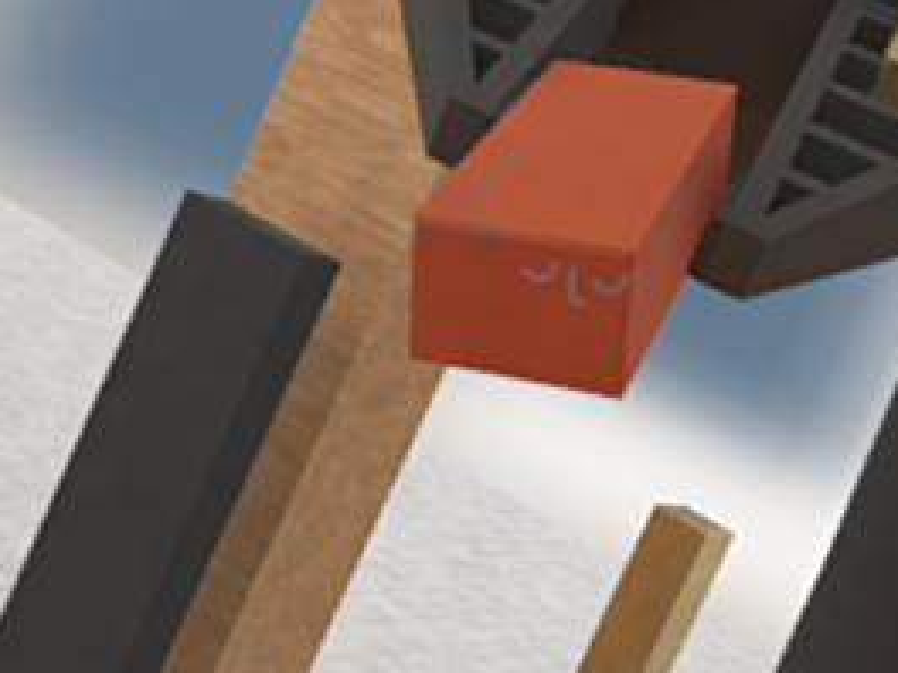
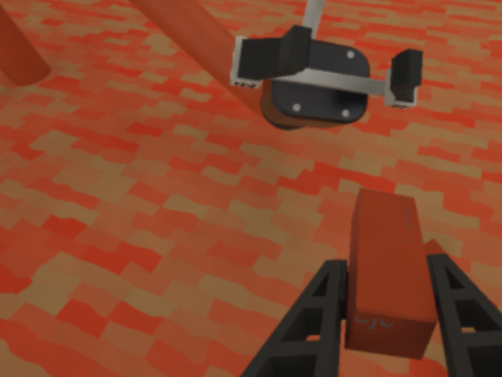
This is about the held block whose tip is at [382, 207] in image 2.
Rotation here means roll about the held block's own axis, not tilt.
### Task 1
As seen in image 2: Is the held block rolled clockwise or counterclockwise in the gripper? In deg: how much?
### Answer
16.4° clockwise

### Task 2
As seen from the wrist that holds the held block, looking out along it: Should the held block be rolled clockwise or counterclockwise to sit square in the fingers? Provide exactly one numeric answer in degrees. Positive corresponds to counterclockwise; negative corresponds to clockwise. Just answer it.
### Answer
16.4

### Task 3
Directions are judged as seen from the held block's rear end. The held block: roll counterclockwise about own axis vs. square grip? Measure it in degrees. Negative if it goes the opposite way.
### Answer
-16.4

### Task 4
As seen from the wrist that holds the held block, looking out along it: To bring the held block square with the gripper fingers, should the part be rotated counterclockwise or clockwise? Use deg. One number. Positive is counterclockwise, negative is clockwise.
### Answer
16.4
